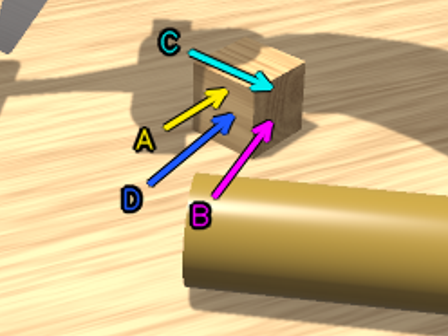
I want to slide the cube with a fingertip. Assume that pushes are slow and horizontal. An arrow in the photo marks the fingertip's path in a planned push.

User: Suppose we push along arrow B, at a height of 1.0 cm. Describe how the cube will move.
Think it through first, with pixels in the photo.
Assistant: The push goes from (215, 195) to (269, 123).
In the photo, it goes mostly up.
The center of mass is at (248, 96). Projected to the push's height, it's at (247, 110).
The push's line passes right of the center of mass.
Pushing up, right of the center of mass, turns it counterclockwise.
Answer: It slides, and turns counterclockwise by about 20° (seen from above).
